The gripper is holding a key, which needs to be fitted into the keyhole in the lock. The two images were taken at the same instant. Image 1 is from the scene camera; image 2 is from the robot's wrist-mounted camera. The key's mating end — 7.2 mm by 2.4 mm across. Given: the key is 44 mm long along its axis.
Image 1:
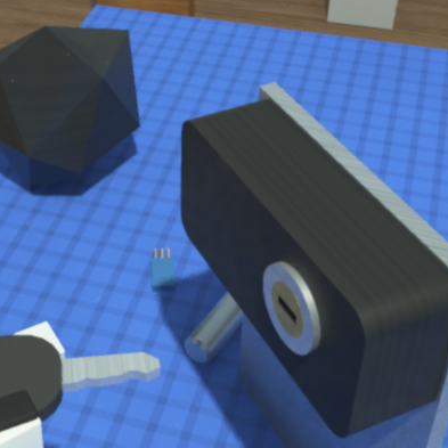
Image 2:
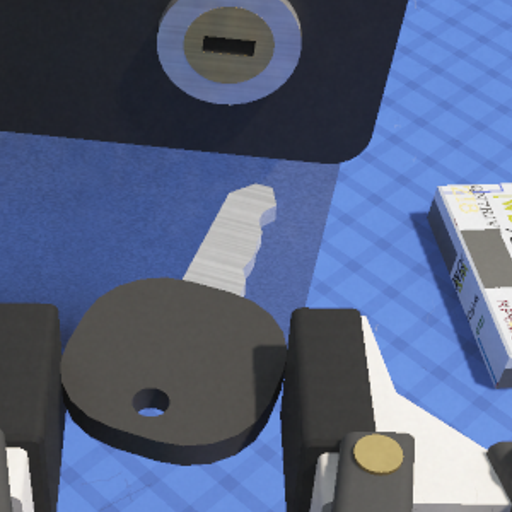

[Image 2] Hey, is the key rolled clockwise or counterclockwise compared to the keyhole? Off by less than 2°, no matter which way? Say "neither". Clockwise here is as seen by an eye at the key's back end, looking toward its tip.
Counterclockwise

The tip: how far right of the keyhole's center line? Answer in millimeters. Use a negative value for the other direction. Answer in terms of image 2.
+5

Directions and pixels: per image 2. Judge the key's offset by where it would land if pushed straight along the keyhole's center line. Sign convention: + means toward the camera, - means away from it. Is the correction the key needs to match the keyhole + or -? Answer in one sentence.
The correction is -.

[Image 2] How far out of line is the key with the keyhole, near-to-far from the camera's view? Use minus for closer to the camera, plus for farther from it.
-1 mm

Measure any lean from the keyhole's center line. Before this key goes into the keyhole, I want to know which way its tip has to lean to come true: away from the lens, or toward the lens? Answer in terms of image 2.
Toward the lens

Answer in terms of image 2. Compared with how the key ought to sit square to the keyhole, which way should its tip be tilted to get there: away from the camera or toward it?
Toward it

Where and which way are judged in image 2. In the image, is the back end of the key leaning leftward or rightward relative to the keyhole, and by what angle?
Leftward, 18°

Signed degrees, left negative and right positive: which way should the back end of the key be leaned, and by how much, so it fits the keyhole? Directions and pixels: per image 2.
+18°

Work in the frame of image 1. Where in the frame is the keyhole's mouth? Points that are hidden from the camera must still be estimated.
(287, 309)

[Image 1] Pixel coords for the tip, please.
(159, 367)

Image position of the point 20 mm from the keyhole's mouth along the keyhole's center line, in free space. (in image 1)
(206, 337)

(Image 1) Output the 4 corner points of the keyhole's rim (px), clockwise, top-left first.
(278, 293), (296, 316), (295, 325), (277, 302)

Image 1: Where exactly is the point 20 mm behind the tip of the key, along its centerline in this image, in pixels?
(63, 375)

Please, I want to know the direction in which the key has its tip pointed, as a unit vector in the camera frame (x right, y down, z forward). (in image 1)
[1.00, -0.08, 0.04]

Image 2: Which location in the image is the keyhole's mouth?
(228, 46)

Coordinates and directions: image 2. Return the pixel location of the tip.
(263, 192)

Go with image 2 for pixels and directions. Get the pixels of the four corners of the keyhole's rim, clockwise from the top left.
(204, 35), (256, 40), (253, 56), (201, 51)

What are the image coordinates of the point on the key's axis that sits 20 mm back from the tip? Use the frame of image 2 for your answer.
(210, 296)

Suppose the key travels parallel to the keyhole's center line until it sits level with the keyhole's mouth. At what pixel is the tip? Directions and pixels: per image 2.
(264, 38)

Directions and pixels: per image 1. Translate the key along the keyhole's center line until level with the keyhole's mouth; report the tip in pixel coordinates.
(299, 317)
